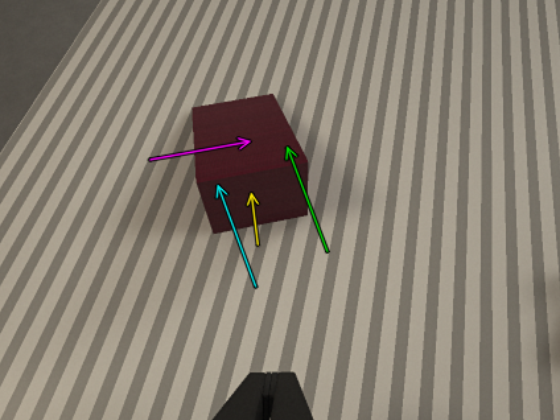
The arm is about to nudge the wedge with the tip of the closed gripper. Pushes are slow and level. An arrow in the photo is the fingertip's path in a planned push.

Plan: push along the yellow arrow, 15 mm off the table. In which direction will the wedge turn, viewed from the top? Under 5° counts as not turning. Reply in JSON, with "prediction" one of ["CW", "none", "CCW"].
{"prediction": "none"}

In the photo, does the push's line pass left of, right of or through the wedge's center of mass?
Through it

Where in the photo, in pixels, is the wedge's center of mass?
[247, 160]

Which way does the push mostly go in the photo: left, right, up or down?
up

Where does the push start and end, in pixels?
From [257, 245] to [251, 194]
